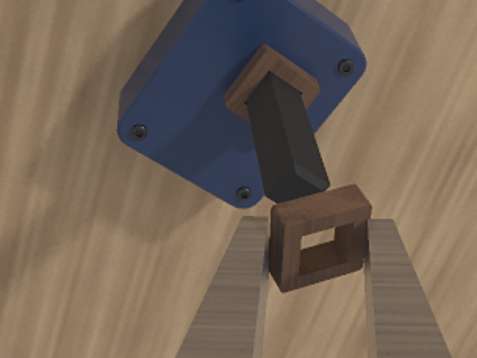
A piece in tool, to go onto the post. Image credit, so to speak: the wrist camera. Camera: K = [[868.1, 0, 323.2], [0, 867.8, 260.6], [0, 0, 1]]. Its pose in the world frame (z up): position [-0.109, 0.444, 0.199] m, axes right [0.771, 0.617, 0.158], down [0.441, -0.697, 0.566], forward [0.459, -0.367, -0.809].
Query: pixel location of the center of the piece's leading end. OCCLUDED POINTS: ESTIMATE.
[311, 227]
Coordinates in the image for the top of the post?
[299, 194]
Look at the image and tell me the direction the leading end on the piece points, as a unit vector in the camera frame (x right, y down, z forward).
[-0.43, -0.67, 0.60]
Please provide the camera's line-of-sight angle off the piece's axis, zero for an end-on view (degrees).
51 degrees
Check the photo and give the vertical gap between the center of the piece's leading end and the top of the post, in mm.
16 mm
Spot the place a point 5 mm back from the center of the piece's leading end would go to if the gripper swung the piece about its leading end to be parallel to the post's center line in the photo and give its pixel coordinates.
[315, 241]
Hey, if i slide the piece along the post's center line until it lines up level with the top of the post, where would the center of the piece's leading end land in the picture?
[299, 186]
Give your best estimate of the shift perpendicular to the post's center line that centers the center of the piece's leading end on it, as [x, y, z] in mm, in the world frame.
[1.0, -1.6, 0.0]
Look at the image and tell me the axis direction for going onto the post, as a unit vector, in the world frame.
[0.00, 0.00, -1.00]
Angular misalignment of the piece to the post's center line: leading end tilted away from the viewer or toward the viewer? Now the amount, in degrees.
toward, 16 degrees
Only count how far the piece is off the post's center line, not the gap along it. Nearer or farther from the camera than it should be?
nearer
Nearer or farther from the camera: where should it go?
farther
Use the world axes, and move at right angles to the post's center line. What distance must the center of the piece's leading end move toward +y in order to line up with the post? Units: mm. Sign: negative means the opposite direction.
-2
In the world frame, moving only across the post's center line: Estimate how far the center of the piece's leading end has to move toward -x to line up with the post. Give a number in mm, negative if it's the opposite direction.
-1
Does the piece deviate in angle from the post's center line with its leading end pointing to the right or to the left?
left
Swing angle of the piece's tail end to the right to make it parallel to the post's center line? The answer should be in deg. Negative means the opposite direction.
-14
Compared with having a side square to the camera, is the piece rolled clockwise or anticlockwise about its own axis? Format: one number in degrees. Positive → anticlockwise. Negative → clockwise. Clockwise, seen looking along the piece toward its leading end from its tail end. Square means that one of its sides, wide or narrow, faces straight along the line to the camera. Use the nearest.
-27
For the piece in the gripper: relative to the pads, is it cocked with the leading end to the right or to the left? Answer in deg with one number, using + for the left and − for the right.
26
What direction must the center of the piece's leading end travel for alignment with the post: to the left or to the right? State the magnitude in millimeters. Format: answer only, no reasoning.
left, 1 mm
